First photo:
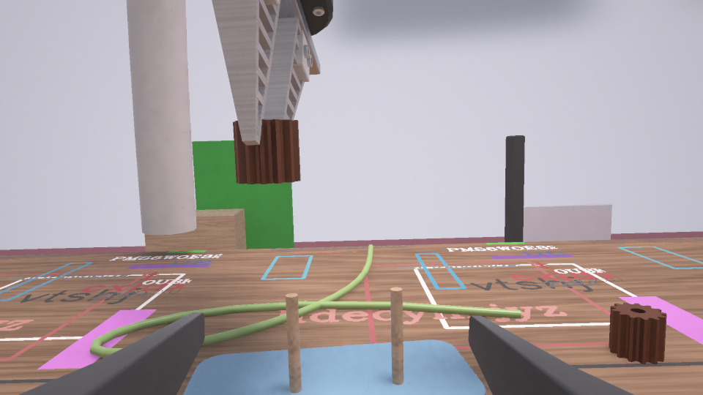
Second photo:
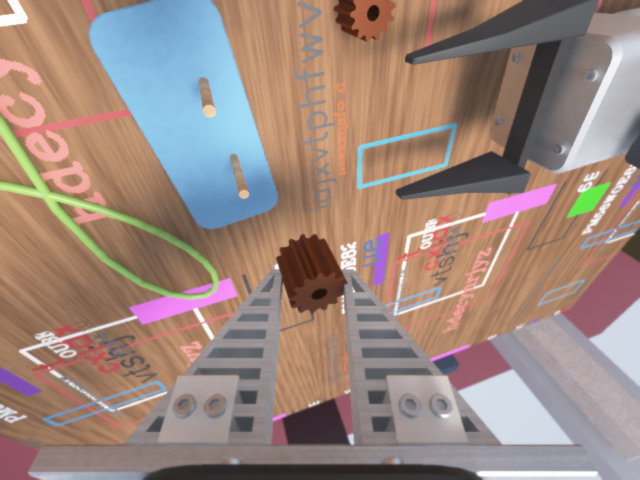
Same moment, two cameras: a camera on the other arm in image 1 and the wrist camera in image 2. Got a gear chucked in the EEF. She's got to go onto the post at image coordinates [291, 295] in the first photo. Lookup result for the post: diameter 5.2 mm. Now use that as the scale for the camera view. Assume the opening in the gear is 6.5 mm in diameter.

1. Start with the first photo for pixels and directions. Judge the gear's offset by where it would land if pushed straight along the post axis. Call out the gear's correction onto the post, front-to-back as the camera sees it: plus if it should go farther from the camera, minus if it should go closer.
+16.2 mm
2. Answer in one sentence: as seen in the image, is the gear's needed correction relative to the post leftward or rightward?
Its needed correction is rightward.
